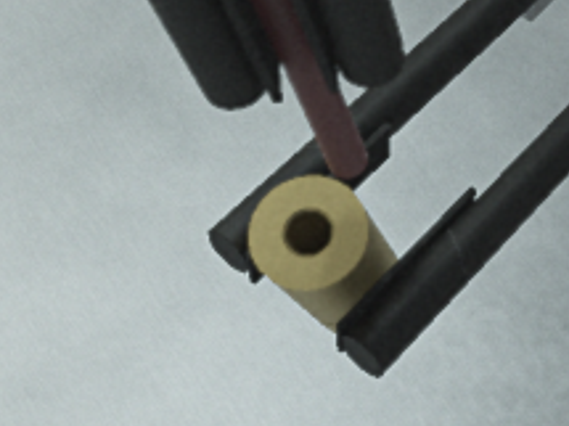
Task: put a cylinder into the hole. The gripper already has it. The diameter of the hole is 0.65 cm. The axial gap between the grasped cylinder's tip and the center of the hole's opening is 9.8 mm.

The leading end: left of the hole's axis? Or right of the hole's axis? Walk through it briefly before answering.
Leading end at (348, 161), hole at (308, 232)
Gap along the axis ≈ 9.8 mm
Pushed straight in, it lands at (361, 182)
Its miss has a component of 49.1 px right
Scale that way ≈ 7.12 px/mm
Offset = 49.1 / 7.12 = 6.9 mm
Answer: Right
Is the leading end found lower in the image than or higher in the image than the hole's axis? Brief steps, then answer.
Leading end at (348, 161), hole at (308, 232)
Gap along the axis ≈ 9.8 mm
Pushed straight in, it lands at (361, 182)
Its miss has a component of 50.6 px up in the image
Scale that way ≈ 6.81 px/mm
Offset = 50.6 / 6.81 = 7.4 mm
Answer: Higher
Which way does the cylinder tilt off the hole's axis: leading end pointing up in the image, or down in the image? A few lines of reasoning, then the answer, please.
Leading end at (348, 161)
30 mm back along its center line: (293, 35)
If it were straight, that would be at (295, 77)
The difference has a component of 44.1 px up in the image
At about 8.22 px/mm, that's 44.1 / 8.22 = 5.4 mm
Its back end leans asin(5.4 / 30) = 10° that way, so its leading end points down in the image
Answer: Down
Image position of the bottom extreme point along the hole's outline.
(306, 254)
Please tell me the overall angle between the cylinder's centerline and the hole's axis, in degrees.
10 deg
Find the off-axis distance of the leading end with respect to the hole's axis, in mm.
10.1 mm
